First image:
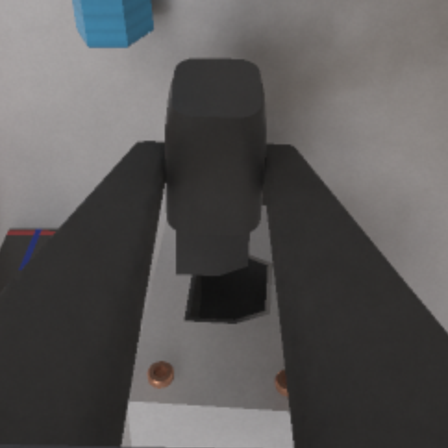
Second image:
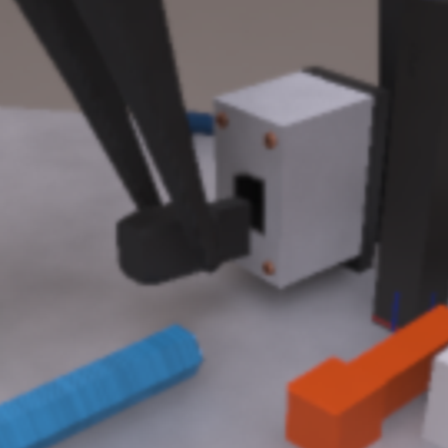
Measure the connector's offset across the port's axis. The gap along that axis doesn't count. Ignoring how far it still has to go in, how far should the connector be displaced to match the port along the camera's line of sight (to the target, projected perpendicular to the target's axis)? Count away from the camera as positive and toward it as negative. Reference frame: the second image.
+1.5 mm
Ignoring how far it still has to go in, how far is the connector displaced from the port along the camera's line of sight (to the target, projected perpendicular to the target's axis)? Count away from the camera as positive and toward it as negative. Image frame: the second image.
-1.5 mm
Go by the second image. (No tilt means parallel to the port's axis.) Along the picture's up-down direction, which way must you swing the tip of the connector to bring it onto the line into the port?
Upward
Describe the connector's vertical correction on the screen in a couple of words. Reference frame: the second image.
Move it up
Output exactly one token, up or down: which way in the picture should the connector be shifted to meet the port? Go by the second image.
up
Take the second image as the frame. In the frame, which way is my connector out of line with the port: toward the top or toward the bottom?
bottom
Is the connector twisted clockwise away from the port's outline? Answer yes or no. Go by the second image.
No
